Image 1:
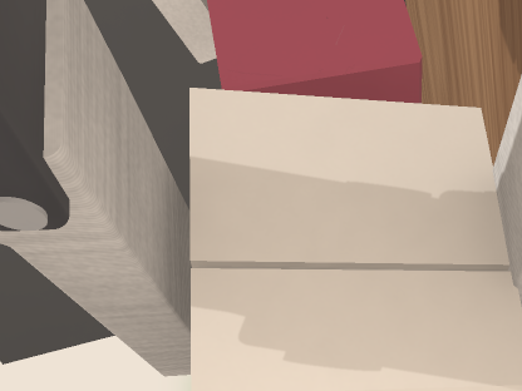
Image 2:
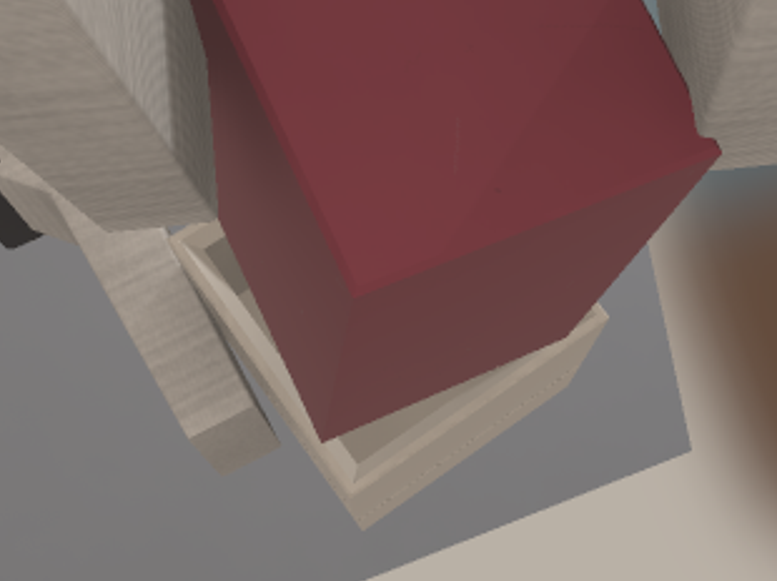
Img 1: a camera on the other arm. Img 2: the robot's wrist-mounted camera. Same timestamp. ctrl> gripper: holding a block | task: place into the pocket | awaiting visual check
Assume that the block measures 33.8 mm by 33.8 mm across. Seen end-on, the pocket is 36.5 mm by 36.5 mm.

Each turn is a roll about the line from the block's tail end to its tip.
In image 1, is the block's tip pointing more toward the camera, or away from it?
toward
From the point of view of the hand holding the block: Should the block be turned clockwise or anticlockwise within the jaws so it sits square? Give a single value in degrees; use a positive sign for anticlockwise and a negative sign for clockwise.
-19
